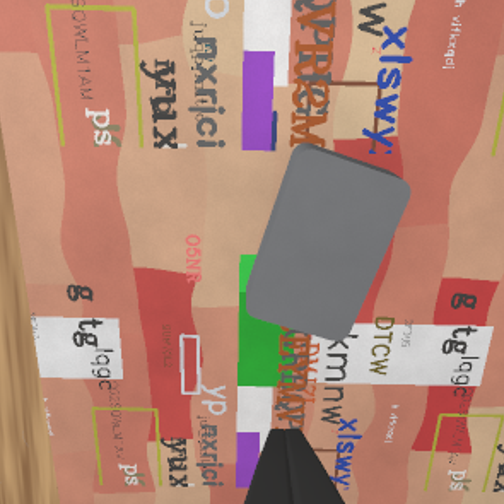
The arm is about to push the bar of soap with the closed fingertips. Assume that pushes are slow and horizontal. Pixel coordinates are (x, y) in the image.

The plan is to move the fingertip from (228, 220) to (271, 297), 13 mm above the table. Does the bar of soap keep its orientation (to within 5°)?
No

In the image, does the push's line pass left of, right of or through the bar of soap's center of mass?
Left of it

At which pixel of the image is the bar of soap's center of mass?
(321, 245)
